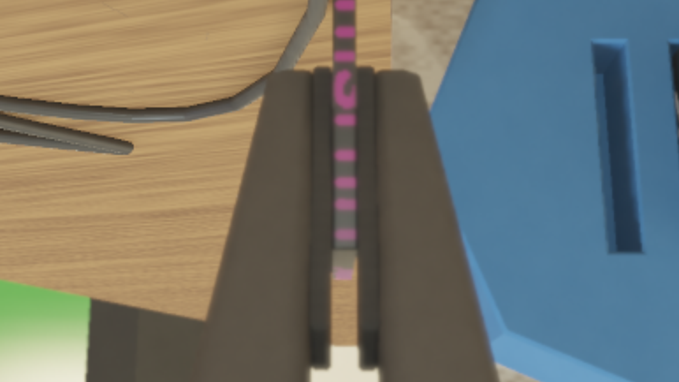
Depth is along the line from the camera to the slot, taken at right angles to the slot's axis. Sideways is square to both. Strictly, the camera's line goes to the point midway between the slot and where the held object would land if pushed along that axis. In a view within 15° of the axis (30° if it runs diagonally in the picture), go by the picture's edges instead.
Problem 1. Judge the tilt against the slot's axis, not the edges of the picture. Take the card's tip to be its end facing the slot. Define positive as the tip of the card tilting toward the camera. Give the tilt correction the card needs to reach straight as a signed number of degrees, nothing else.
3

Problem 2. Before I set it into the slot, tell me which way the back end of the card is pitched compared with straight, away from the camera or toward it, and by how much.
Toward the camera by 3°

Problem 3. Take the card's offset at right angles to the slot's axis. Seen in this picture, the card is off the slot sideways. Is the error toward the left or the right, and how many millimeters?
Toward the left, 27 mm

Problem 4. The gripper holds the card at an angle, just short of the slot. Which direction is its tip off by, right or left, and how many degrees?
Left, 2 degrees

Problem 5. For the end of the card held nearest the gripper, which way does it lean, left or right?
right

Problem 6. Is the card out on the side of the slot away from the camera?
No

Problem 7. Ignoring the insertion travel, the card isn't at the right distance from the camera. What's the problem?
It's too close to the camera.
